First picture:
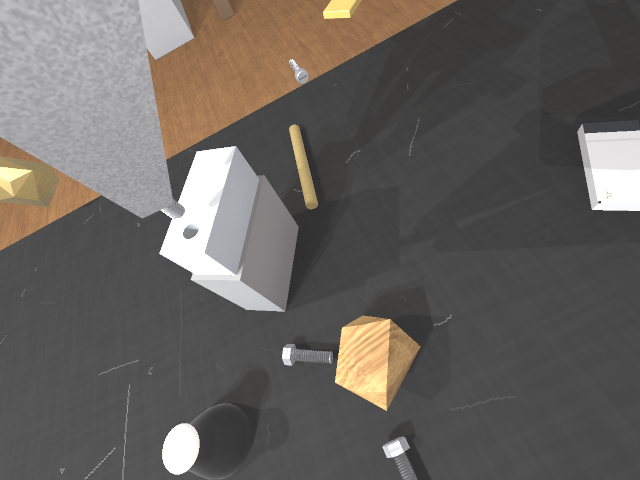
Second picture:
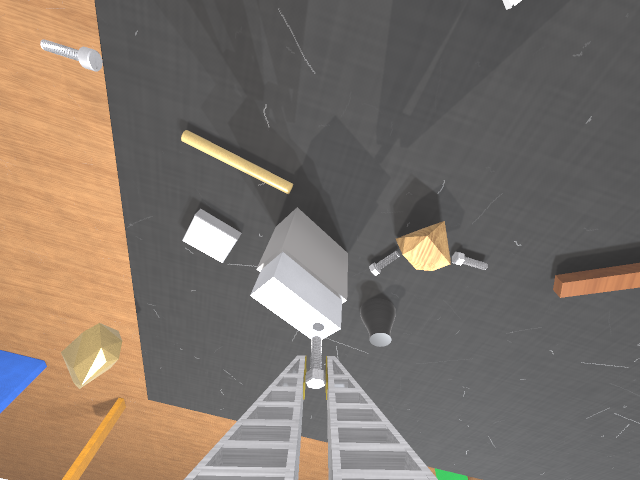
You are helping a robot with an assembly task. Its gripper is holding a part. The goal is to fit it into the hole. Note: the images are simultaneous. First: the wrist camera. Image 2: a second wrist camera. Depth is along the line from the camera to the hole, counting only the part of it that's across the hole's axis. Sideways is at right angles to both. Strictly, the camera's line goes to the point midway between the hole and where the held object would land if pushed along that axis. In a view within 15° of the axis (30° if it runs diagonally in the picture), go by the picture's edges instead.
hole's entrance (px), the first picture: [190, 231]
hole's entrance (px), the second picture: [318, 327]
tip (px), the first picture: [178, 212]
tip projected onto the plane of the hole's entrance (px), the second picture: [318, 324]
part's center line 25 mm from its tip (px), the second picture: [315, 382]
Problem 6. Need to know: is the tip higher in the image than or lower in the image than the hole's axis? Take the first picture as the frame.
higher
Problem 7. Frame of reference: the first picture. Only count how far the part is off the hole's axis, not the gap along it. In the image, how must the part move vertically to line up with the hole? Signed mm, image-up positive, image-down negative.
-2.4 mm
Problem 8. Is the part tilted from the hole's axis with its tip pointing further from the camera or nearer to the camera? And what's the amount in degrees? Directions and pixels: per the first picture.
further, 5 degrees
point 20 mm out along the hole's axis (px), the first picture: [153, 202]
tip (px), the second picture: [316, 339]
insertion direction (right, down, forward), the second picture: [0.10, -0.54, 0.84]
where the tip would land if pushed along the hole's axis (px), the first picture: [196, 227]
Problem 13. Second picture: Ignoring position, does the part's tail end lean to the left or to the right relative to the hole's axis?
right
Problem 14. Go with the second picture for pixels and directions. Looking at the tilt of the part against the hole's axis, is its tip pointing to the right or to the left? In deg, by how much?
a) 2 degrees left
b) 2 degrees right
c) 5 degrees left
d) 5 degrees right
c
